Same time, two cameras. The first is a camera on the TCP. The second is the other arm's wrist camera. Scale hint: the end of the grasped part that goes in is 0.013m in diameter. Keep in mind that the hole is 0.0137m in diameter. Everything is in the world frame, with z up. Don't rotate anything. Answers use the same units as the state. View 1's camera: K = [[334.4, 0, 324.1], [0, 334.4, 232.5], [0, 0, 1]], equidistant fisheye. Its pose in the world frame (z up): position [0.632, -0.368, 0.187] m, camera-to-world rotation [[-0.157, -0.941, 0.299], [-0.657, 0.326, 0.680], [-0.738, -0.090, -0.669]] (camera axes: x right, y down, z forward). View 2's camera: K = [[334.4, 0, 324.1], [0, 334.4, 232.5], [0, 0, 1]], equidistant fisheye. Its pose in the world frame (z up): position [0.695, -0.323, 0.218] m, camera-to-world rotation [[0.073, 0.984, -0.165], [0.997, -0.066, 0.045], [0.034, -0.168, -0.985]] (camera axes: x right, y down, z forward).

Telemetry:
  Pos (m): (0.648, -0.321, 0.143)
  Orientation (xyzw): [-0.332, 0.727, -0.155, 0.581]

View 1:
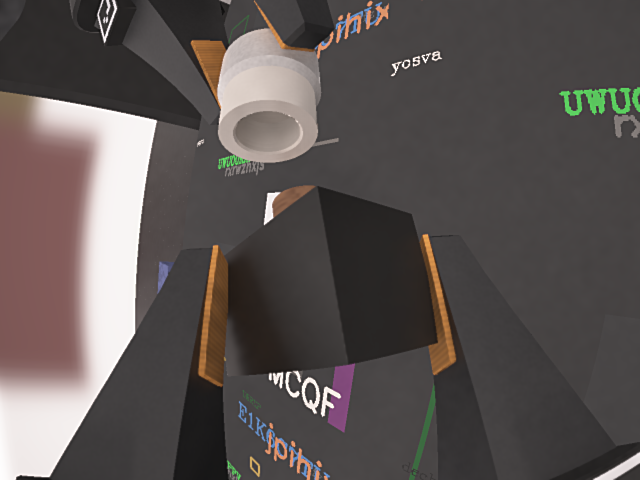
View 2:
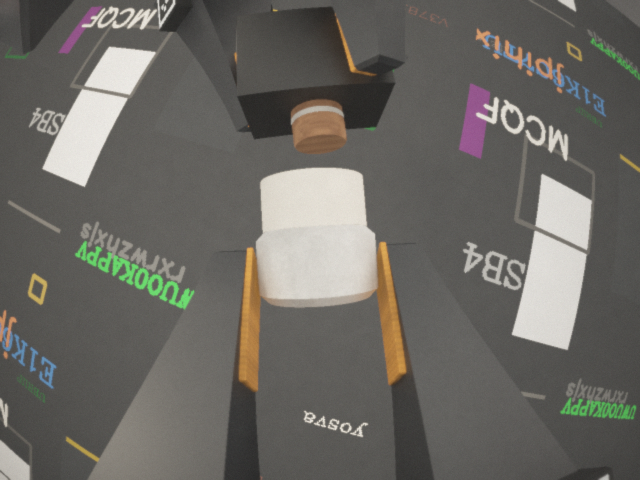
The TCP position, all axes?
(0.648, -0.321, 0.143)
